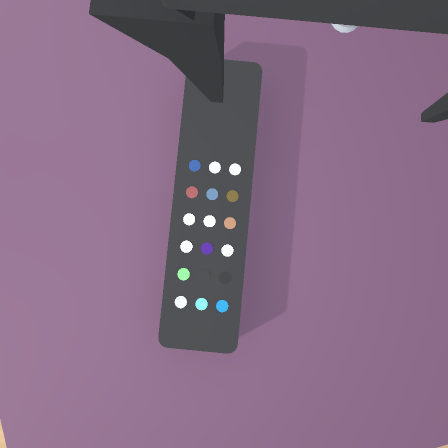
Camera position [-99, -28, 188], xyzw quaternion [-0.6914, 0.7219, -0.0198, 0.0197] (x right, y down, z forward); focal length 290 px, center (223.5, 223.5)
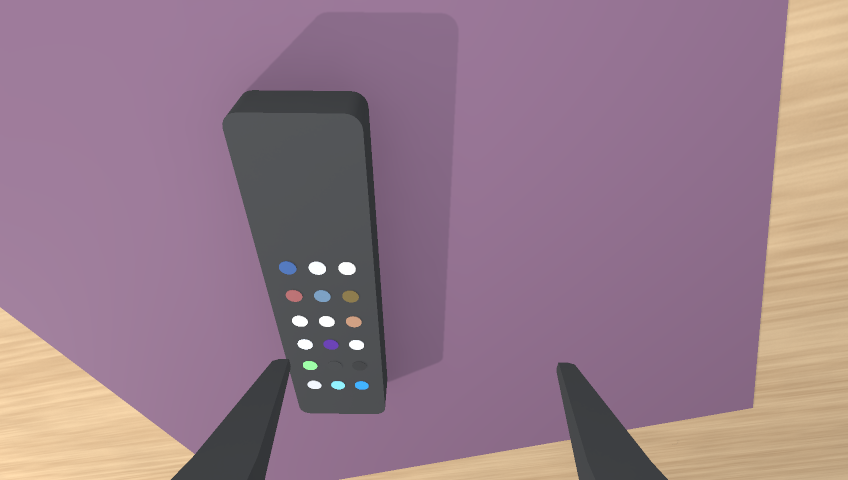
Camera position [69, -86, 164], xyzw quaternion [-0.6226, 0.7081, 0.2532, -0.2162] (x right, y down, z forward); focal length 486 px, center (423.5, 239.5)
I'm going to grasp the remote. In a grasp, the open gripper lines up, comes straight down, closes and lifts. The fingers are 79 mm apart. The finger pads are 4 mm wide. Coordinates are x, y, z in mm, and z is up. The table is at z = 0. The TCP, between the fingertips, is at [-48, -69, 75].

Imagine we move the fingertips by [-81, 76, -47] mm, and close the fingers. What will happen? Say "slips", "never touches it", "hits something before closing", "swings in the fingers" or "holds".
never touches it
